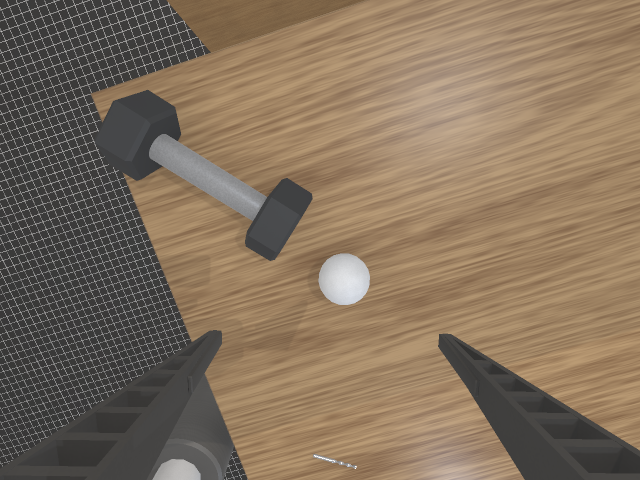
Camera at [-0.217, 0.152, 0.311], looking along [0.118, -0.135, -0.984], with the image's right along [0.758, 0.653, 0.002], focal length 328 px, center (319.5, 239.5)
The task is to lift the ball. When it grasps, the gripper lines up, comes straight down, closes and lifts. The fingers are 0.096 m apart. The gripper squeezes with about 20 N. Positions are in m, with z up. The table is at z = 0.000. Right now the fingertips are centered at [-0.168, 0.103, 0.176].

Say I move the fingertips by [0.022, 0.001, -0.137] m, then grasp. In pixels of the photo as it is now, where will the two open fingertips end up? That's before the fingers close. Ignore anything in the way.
[289, 276] and [400, 278]

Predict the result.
It slips out of the fingers as they lift.

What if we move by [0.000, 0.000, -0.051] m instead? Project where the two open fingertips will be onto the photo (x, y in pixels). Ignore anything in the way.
[247, 296] and [407, 298]

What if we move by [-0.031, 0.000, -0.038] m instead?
[196, 269] and [373, 272]

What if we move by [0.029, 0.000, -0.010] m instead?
[276, 363] and [474, 366]
